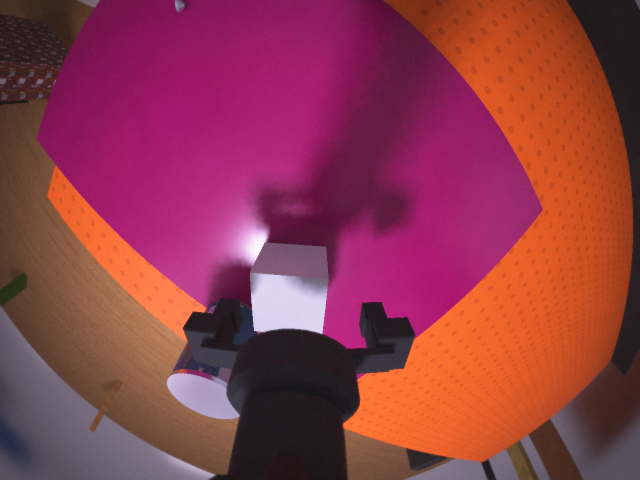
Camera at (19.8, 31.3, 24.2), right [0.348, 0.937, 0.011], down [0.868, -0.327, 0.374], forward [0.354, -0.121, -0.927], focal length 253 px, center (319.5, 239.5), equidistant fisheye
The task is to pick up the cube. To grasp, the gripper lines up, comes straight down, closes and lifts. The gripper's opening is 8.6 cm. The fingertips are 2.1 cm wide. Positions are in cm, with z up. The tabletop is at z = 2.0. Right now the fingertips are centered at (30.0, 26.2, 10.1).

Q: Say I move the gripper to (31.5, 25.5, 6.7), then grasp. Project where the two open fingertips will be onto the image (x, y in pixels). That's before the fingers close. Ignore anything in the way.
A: (252, 302) and (351, 304)

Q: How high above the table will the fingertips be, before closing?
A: 4.7 cm

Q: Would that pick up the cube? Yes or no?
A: Yes

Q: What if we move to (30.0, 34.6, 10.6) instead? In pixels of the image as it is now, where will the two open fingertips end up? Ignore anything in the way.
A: (353, 280) and (468, 277)

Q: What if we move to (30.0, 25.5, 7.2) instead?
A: (243, 291) and (347, 294)
